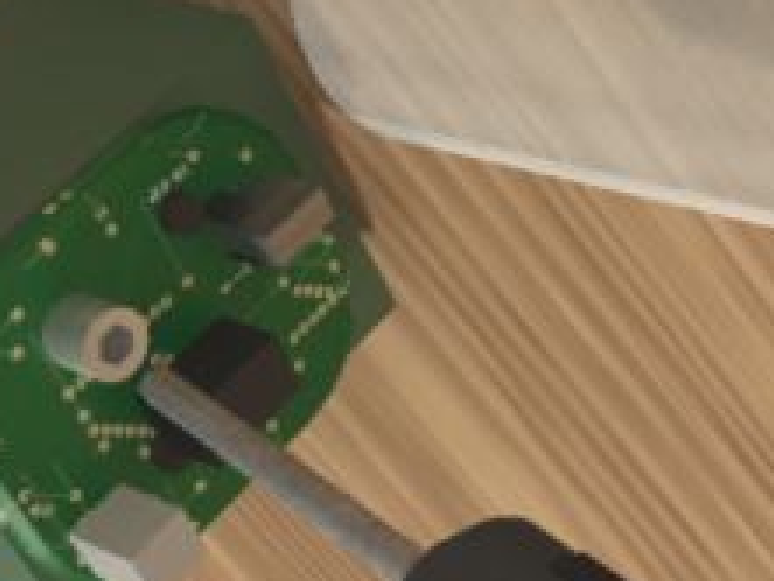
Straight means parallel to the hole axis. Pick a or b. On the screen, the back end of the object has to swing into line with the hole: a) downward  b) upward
b
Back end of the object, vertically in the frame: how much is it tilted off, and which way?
11°, down
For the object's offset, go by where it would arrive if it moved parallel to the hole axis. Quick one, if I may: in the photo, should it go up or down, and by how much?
Up, 1.7 mm
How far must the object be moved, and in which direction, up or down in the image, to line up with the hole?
1.7 mm up
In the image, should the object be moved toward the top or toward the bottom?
Top
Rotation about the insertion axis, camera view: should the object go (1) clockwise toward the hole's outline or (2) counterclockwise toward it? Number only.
2
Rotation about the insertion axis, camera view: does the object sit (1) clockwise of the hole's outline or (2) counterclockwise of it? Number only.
1
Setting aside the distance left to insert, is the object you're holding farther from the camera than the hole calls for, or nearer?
Nearer
